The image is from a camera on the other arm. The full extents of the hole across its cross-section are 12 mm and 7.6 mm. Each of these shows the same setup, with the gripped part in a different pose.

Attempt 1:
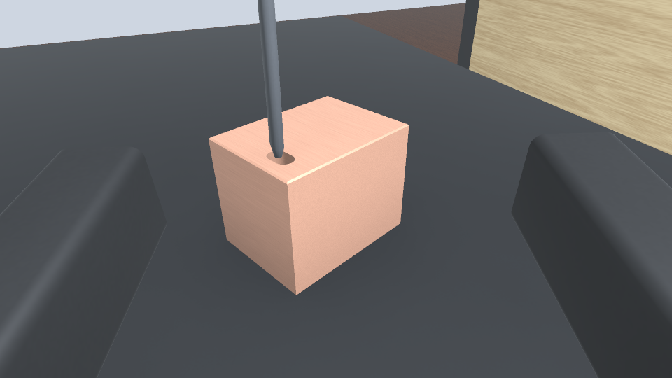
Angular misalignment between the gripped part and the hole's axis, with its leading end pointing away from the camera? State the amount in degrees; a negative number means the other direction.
-1

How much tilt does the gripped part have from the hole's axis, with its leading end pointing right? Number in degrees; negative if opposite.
-1
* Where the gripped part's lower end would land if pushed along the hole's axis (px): [277, 155]

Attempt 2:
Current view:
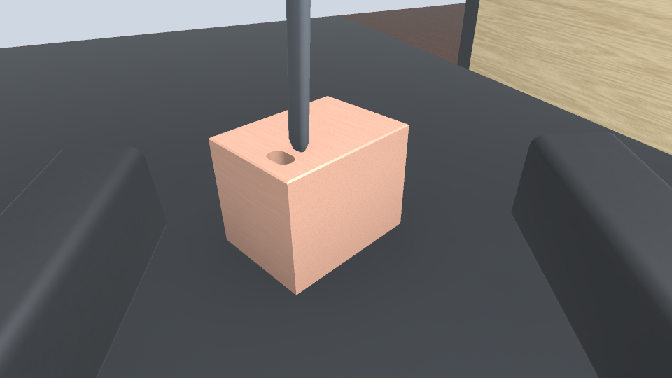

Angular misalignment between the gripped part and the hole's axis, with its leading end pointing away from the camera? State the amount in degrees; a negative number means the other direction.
1

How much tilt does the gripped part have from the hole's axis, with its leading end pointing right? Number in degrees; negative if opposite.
-3
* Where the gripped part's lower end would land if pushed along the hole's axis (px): [299, 149]

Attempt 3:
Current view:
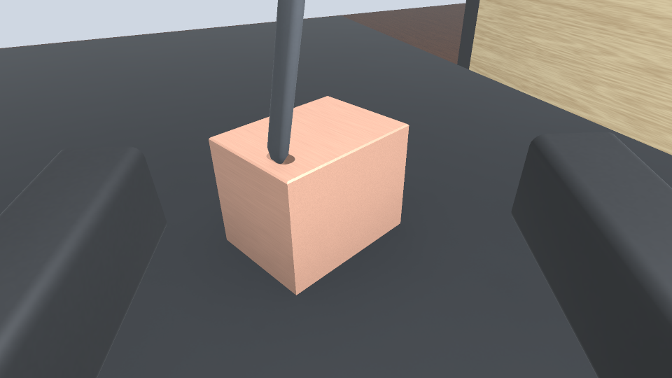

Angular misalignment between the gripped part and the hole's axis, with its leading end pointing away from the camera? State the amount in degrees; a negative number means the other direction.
7

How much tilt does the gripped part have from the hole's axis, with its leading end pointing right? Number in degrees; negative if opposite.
-9
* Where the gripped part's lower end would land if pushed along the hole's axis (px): [277, 163]

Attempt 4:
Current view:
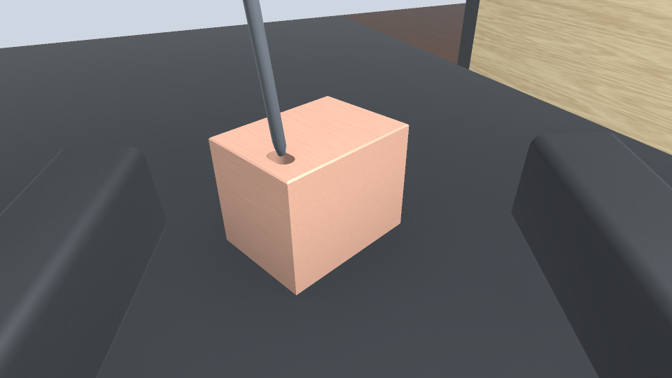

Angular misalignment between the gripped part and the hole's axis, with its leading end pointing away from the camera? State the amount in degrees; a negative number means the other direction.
3

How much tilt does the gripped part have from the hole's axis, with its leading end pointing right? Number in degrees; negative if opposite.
5
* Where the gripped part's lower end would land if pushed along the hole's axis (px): [281, 154]

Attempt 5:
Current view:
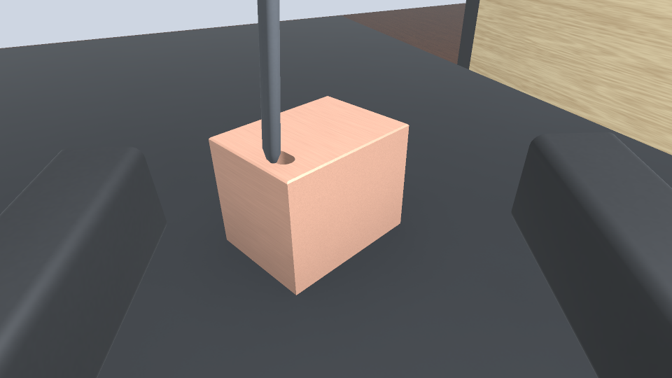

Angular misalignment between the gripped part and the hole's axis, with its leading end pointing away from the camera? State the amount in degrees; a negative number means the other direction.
2

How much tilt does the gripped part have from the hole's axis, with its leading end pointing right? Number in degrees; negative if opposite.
-4
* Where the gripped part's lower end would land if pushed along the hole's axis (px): [271, 160]

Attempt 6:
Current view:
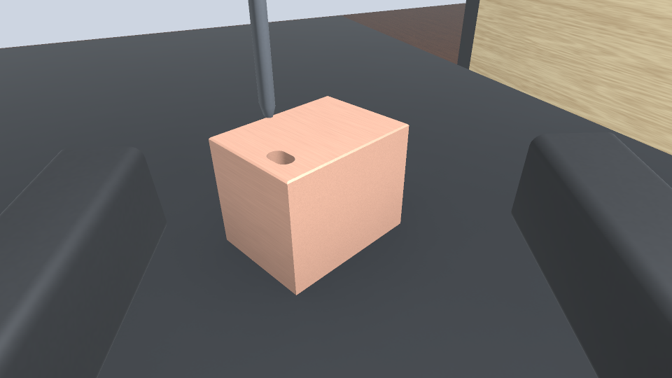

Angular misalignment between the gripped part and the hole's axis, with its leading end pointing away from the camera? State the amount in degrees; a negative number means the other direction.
-2

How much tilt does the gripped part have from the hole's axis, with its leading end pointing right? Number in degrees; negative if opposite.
0
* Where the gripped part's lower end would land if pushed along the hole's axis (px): [271, 153]
